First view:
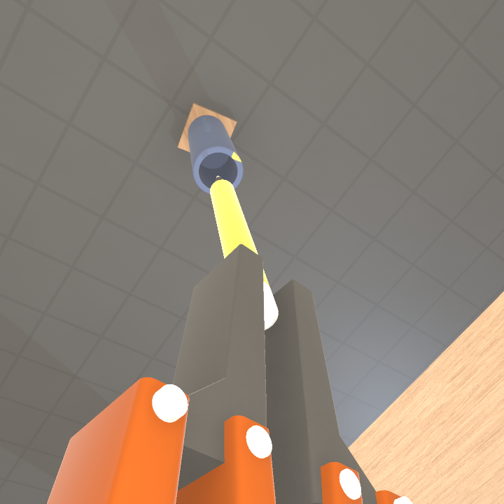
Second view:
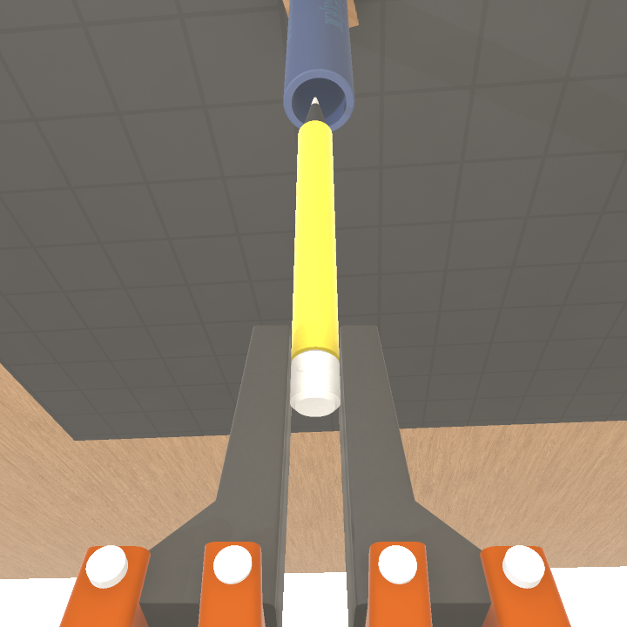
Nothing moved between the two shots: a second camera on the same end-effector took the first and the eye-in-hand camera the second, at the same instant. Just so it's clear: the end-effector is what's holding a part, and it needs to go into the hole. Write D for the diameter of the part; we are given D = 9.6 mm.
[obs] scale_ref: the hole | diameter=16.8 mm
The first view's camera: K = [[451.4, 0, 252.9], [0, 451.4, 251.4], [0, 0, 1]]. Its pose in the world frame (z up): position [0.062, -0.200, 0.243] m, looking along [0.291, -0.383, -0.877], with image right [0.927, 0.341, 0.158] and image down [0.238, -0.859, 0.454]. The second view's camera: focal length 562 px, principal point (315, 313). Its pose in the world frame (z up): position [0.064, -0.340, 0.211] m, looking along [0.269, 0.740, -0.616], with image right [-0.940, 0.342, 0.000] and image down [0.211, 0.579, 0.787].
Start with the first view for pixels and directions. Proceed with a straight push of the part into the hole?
Yes. It's lined up and straight, so slide it straight in.
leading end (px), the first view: (217, 176)
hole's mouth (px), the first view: (218, 171)
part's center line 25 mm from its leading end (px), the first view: (223, 196)
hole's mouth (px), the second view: (319, 103)
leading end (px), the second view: (315, 98)
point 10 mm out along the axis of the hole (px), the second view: (319, 122)
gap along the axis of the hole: 0.0 cm
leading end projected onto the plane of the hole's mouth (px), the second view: (315, 98)
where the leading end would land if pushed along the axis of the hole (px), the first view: (217, 176)
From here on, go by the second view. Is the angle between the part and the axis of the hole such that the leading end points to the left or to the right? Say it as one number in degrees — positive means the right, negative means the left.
0
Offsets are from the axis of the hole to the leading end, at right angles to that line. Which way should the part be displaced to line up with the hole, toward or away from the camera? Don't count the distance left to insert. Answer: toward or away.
away
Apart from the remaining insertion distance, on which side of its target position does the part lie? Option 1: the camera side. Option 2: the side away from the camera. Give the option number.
1
